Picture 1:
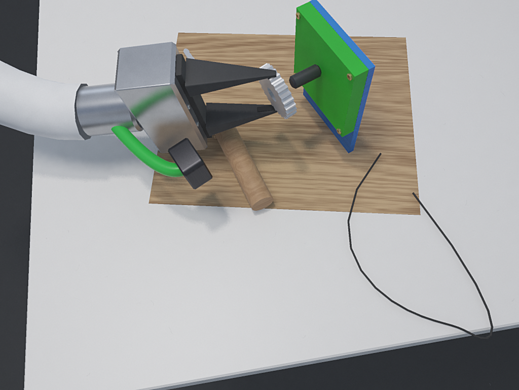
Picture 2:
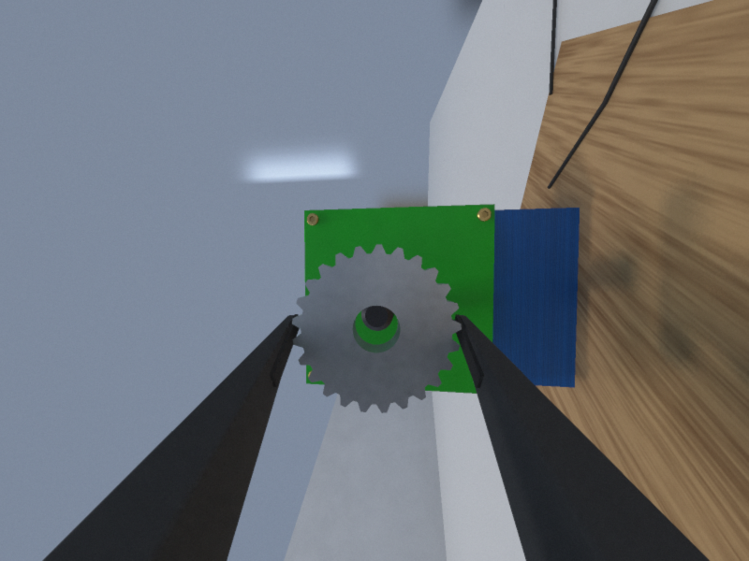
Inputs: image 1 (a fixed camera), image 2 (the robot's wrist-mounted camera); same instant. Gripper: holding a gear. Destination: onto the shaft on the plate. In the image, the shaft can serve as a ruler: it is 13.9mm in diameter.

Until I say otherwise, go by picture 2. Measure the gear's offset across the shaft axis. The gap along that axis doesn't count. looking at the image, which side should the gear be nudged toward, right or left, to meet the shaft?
left

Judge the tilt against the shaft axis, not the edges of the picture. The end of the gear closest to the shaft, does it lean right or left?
It leans left.

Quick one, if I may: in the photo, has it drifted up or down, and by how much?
Down, 0.9 mm
